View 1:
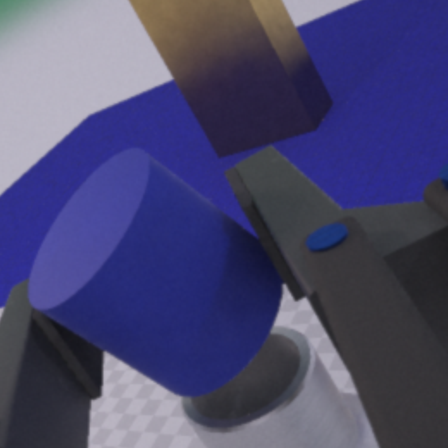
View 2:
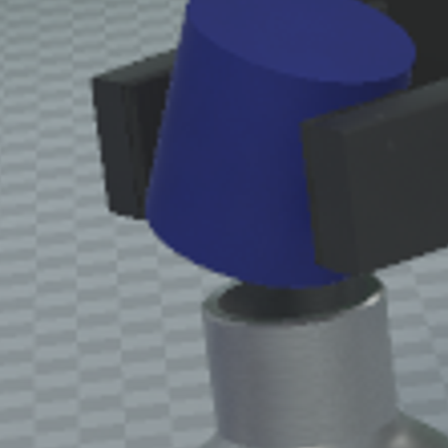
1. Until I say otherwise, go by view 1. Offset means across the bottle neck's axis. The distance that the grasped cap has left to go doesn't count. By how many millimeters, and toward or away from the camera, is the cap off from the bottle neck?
4.4 mm away from the camera.
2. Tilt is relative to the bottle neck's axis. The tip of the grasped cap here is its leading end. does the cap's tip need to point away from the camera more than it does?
no
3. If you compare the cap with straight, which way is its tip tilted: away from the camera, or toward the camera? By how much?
Away from the camera, 6 degrees
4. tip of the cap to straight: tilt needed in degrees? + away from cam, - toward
-6°
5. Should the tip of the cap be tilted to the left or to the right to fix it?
The tip should be tilted to the left.
